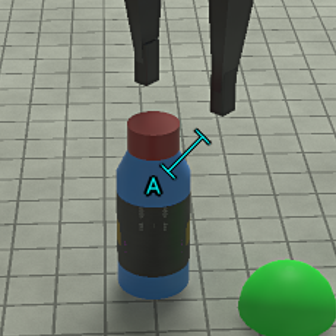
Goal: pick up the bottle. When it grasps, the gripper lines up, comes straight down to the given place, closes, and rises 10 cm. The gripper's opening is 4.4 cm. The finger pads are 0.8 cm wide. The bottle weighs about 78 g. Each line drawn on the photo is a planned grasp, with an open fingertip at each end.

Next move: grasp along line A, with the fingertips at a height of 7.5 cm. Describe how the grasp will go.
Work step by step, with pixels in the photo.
Open fingertips: (168, 171) and (202, 136)
Way in: a finger hits the bottle at (152, 136).
Answer: A finger hits the bottle on the way in.
